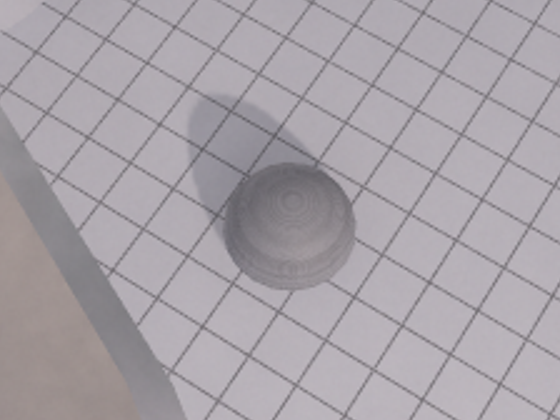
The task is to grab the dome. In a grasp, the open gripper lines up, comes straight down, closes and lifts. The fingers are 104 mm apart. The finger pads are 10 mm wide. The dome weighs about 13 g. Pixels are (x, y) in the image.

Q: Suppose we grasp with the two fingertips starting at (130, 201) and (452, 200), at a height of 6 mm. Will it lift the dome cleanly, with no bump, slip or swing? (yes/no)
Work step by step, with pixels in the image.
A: Way in: clear.
The fingers overlap it by 15 mm from their tips.
Width at the pads: 40 mm
Once gripped, the pads press on it about 25° from head-on.
Weight: about 13 g
Center of mass: (290, 218), 7 mm horizontally from the middle of where it's gripped
The pads can hold that.
Answer: yes
